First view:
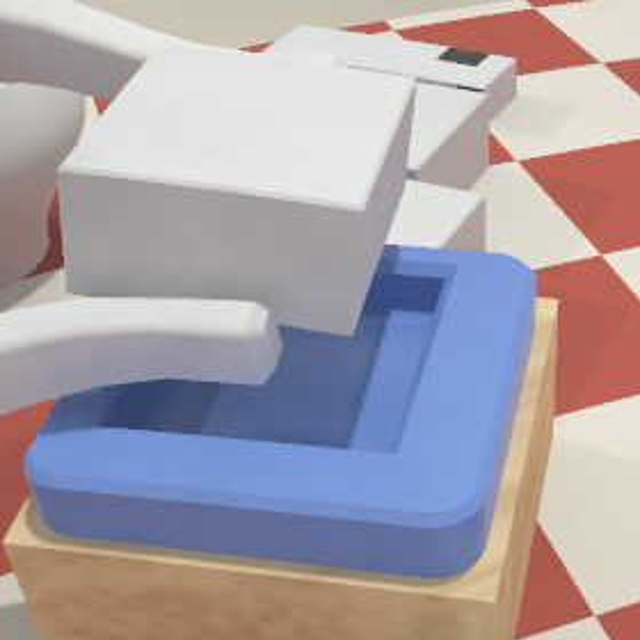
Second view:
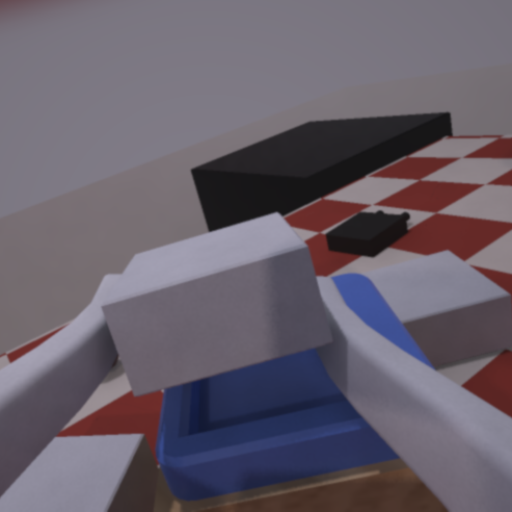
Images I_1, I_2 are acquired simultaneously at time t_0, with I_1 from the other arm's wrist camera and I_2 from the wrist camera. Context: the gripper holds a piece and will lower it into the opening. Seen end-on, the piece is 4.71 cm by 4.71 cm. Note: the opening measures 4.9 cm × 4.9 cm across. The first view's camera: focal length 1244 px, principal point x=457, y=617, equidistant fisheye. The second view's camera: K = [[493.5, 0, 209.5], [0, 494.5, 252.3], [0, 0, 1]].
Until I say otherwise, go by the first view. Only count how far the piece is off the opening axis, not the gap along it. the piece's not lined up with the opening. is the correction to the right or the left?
to the right

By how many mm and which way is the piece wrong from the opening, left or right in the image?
3.3 mm left

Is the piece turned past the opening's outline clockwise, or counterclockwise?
counterclockwise

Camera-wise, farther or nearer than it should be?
Farther

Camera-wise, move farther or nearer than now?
Nearer

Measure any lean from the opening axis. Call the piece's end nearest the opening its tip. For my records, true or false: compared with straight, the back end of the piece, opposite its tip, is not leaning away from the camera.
True

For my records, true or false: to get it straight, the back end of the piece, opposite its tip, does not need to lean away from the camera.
False

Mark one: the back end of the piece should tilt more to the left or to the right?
left

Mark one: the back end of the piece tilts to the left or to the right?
right
